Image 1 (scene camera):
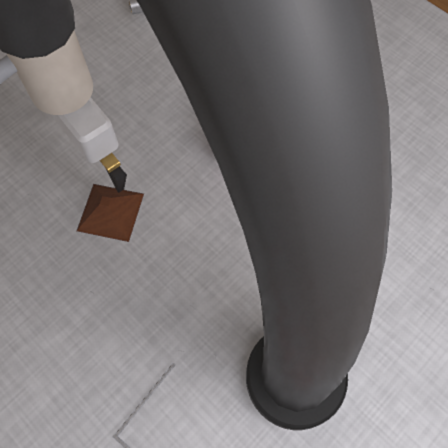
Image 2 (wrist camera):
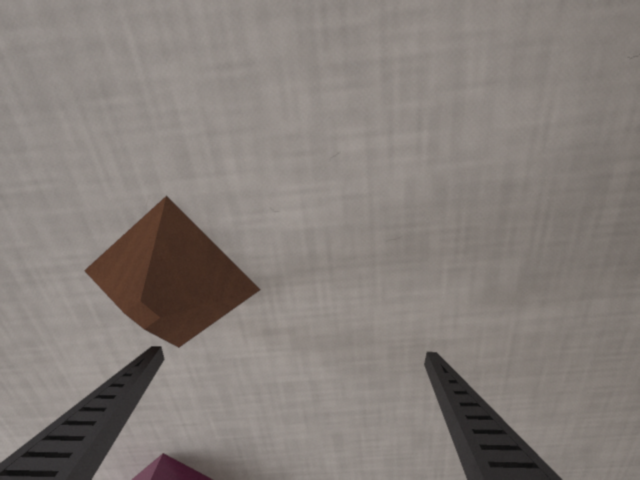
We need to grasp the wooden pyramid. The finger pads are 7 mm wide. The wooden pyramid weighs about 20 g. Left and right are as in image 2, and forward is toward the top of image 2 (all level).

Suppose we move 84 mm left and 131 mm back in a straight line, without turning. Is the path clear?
Yes.
